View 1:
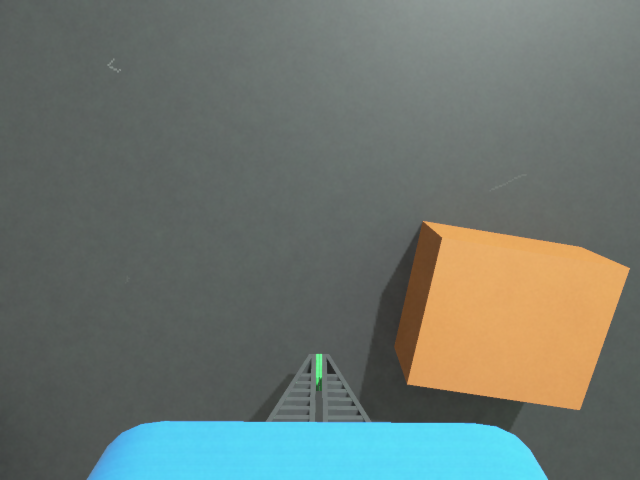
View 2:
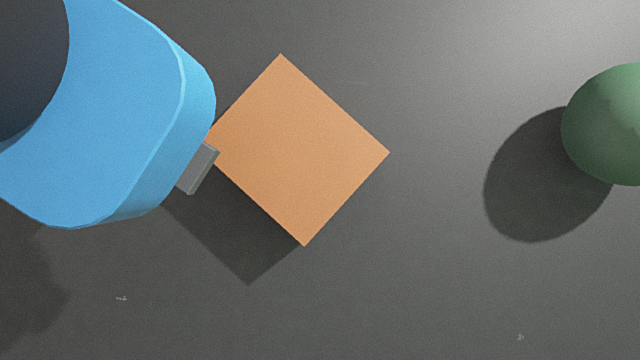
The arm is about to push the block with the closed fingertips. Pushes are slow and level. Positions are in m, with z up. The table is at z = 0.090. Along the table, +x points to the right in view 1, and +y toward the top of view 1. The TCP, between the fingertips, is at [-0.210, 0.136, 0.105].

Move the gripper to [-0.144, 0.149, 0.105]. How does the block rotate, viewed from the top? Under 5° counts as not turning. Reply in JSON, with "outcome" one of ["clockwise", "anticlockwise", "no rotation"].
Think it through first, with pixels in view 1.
The push goes from [319, 360] to [490, 330].
In view 1, it goes mostly right.
The center of mass is at [498, 312].
The push's line passes below the center of mass.
Pushing right, below the center of mass, turns it counterclockwise.
Answer: {"outcome": "anticlockwise"}

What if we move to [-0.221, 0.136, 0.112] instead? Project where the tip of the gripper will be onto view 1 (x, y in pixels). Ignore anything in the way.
[289, 370]

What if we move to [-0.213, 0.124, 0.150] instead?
[307, 476]

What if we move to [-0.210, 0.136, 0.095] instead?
[319, 348]

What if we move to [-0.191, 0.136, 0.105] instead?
[366, 360]
